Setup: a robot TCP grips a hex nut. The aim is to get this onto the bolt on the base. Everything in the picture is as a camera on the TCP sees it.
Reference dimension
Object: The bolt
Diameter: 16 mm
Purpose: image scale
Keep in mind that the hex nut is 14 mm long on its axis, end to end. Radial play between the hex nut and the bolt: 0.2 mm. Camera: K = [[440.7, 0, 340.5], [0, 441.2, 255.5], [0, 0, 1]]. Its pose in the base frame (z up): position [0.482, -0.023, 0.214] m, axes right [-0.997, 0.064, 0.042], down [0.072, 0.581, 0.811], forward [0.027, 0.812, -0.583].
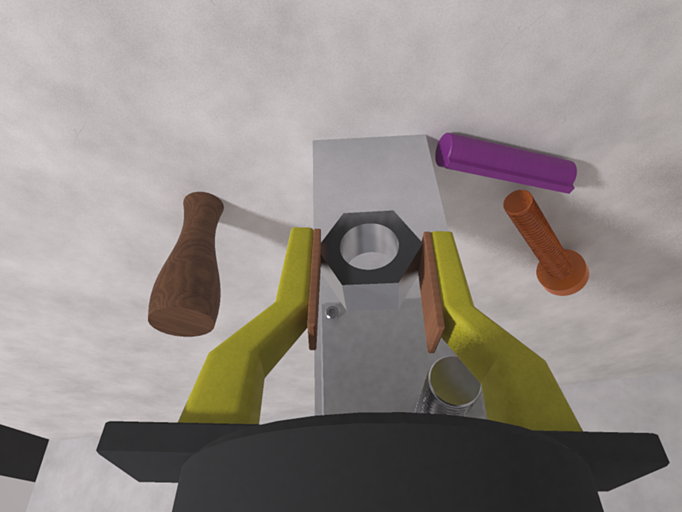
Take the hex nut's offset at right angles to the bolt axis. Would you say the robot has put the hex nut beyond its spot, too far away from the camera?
Yes

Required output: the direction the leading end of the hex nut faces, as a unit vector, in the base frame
[-0.04, 1.00, 0.03]

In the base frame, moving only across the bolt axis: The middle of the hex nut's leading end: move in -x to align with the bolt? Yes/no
yes

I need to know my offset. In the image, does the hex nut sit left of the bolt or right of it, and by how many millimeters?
Left of it, 30.6 mm

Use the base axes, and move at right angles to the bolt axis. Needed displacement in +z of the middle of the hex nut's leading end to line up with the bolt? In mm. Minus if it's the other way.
28.9

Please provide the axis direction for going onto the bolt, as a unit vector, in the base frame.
[0.03, 1.00, 0.00]

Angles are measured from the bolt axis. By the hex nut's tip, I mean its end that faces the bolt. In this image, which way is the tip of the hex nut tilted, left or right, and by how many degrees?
Right, 4 degrees

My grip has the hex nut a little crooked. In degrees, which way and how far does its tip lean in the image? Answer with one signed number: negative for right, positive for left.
-4°

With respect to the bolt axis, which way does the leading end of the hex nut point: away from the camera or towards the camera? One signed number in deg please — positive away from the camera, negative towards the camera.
0

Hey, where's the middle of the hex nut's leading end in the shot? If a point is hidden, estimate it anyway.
(371, 273)

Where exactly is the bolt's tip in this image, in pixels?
(455, 379)

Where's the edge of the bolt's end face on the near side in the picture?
(451, 403)

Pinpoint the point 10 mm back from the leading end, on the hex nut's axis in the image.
(369, 253)

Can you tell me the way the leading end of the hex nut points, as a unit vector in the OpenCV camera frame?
[0.10, 0.60, 0.79]

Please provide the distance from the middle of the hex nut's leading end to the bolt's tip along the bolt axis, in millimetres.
14.8 mm

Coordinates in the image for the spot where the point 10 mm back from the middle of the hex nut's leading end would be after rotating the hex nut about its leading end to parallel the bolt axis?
(372, 254)

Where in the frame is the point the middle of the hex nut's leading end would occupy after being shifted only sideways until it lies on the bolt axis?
(465, 360)

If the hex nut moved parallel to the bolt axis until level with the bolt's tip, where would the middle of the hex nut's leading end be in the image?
(370, 298)
